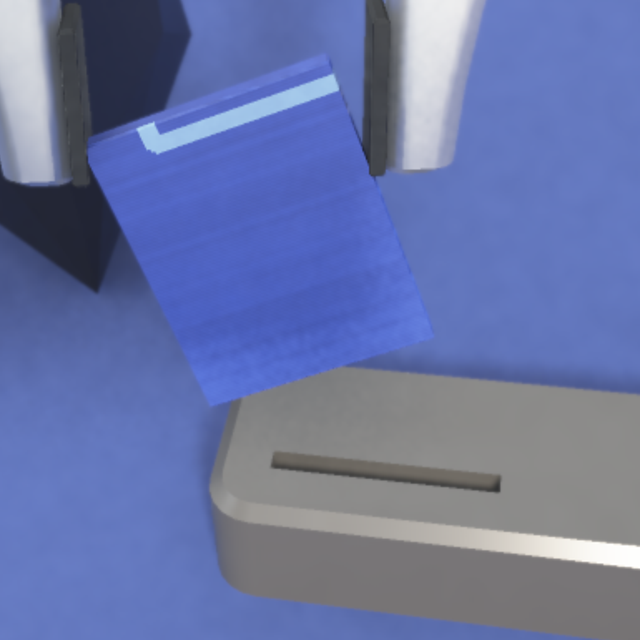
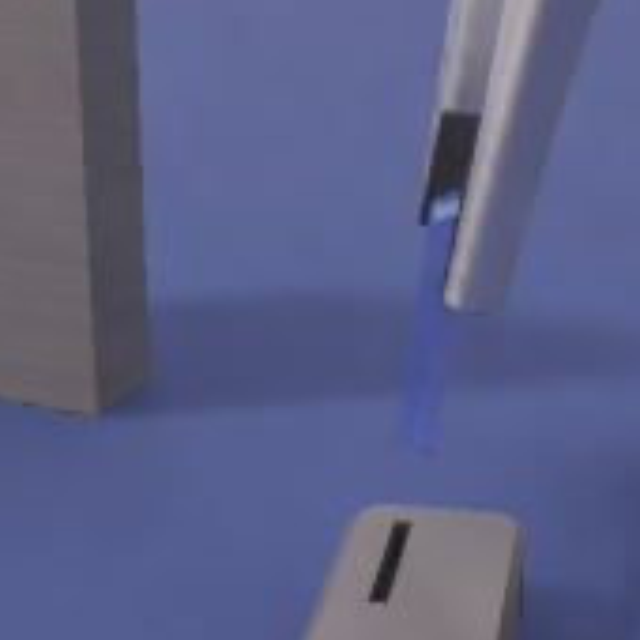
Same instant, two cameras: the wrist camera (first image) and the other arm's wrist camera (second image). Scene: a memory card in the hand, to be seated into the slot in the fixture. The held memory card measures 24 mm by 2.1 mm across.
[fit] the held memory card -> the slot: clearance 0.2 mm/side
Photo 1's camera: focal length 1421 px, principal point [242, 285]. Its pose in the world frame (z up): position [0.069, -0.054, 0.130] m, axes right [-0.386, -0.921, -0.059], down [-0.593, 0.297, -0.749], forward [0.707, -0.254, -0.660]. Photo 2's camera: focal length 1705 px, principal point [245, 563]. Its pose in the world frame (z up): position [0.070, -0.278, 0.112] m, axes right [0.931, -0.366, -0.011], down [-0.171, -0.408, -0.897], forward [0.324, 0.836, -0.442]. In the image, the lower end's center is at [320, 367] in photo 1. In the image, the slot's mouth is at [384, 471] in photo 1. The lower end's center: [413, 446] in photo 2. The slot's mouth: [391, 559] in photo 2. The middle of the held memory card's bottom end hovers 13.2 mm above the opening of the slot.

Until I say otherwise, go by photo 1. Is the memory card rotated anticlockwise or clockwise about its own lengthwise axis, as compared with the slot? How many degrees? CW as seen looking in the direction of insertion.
anticlockwise, 12.9 degrees
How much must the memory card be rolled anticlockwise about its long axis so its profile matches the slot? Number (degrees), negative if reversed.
-12.9
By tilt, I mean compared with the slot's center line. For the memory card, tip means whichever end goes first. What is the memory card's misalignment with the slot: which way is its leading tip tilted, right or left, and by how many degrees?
Right, 18.3 degrees
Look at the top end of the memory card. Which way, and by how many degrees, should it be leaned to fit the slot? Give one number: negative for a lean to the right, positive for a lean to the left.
-18.3°
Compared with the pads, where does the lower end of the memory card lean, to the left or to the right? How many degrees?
right, 19.7 degrees
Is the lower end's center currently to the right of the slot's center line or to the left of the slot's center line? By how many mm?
left, 6.5 mm
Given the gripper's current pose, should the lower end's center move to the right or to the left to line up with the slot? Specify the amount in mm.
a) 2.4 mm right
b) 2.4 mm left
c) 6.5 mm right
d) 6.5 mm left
c
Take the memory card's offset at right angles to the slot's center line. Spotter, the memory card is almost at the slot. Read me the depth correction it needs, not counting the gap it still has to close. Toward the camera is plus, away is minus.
+2.5 mm
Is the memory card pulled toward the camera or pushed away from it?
pushed
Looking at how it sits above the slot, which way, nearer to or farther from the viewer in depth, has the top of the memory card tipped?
Away from the viewer
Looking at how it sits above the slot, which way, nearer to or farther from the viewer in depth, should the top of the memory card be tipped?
Toward the viewer
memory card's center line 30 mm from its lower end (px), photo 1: [211, 119]
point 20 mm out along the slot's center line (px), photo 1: [386, 335]
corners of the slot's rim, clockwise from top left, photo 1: [274, 450], [501, 475], [499, 493], [270, 468]
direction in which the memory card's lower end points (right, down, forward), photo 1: [0.36, 0.79, 0.50]
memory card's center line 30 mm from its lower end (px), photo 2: [450, 211]
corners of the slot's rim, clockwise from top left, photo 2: [394, 520], [412, 521], [387, 603], [367, 601]
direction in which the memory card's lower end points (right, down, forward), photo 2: [-0.14, 0.98, 0.14]
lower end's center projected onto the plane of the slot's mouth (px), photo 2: [409, 538]
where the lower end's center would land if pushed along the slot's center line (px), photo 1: [323, 454]
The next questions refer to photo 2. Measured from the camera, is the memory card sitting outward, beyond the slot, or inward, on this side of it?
Outward
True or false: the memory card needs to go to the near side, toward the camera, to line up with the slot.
True
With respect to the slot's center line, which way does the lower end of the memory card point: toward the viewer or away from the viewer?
toward
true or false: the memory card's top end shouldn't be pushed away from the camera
true
